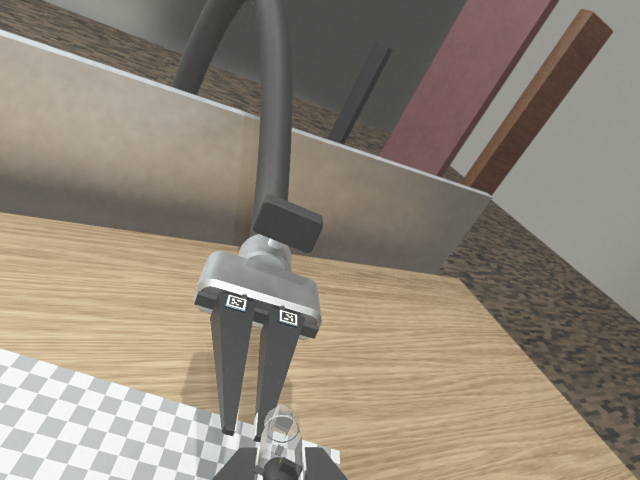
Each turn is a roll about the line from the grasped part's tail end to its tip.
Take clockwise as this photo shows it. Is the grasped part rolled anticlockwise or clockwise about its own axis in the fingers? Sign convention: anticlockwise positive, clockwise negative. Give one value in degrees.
-25

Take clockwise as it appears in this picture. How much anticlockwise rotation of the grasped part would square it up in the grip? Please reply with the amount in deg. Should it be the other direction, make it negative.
25

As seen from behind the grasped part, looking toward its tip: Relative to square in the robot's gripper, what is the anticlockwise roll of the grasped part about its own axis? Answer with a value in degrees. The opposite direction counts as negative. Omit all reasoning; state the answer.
-25

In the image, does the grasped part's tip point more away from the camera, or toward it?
Away

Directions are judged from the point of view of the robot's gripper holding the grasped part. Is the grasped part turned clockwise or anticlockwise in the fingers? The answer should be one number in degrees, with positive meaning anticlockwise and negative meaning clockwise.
-25
